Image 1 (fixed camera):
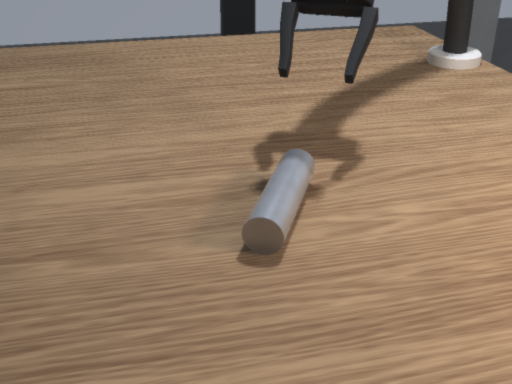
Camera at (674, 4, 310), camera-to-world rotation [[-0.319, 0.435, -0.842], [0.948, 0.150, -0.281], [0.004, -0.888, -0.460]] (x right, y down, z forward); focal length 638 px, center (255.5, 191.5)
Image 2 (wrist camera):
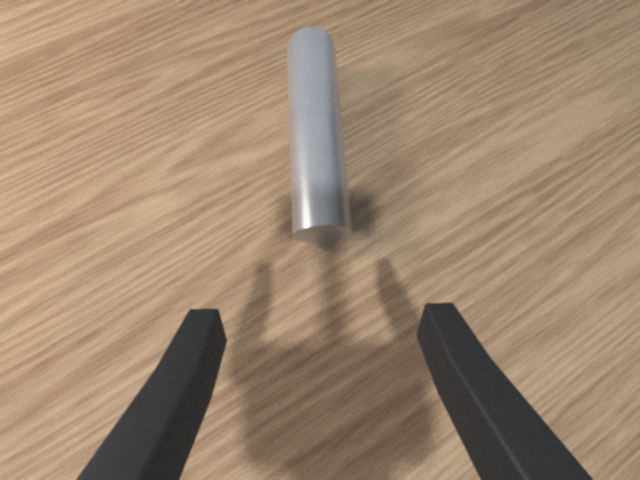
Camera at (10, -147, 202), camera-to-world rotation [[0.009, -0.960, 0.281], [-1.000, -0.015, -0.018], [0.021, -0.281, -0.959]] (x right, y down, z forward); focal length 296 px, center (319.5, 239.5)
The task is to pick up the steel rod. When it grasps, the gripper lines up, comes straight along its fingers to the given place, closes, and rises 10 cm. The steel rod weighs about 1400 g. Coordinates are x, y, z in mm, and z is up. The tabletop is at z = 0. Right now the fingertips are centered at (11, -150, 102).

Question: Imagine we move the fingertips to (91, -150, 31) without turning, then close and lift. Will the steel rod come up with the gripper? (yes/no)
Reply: no

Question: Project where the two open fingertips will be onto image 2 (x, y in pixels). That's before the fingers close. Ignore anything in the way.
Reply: (269, 194) and (371, 192)

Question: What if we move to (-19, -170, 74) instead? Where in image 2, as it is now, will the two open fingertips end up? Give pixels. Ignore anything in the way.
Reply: (288, 408) and (452, 403)

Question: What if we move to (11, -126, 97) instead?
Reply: (157, 325) and (346, 320)

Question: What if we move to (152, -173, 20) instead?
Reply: (308, 123) and (396, 122)

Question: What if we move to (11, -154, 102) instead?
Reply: (236, 326) and (433, 321)
